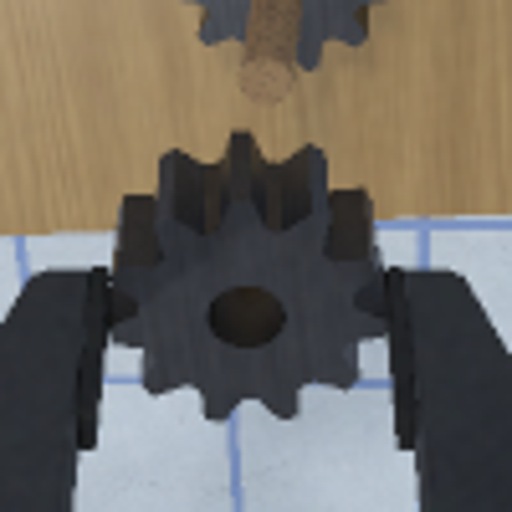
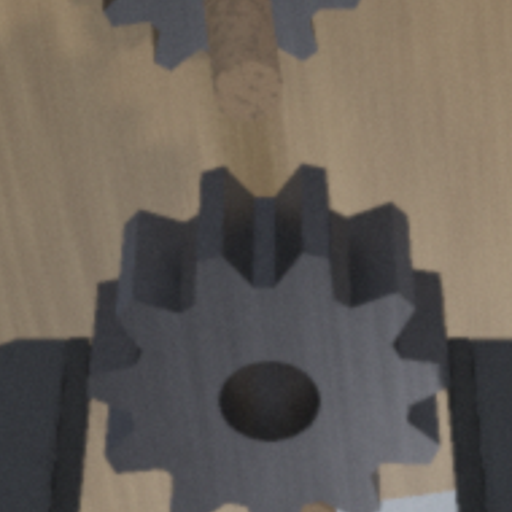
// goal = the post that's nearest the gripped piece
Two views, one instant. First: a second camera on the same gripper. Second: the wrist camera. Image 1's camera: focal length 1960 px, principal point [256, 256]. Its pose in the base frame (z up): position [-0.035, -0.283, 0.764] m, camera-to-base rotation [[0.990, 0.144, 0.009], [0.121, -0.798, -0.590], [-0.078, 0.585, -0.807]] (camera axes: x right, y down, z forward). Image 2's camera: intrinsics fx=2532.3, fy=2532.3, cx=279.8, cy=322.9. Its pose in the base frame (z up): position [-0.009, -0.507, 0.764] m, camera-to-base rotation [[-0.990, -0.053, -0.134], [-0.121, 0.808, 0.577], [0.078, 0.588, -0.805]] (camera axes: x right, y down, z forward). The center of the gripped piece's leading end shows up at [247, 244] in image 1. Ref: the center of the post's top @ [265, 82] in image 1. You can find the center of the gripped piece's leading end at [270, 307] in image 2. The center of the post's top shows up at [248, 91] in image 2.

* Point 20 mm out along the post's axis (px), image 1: [251, 181]
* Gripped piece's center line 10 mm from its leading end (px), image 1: [246, 306]
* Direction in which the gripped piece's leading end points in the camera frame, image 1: [0.00, -0.59, 0.81]
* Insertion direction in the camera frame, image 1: [0.08, -0.59, 0.81]
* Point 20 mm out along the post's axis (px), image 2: [265, 220]
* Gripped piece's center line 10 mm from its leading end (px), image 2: [269, 387]
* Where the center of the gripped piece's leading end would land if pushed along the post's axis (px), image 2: [242, 94]
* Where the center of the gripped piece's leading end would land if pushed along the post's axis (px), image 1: [270, 80]

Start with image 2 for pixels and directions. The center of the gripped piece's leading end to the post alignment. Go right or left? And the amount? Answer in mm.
Right, 1 mm

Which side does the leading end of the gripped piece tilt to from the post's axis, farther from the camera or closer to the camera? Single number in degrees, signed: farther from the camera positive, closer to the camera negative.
+1

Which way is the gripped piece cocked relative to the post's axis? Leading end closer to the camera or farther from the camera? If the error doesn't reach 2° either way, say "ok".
ok

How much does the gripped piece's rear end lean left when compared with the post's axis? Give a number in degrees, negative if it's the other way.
+4

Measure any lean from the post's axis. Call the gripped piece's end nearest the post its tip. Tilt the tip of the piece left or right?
Left

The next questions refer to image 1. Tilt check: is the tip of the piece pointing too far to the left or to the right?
left

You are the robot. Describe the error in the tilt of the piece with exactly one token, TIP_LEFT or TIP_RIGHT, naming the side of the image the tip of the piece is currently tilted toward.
TIP_LEFT
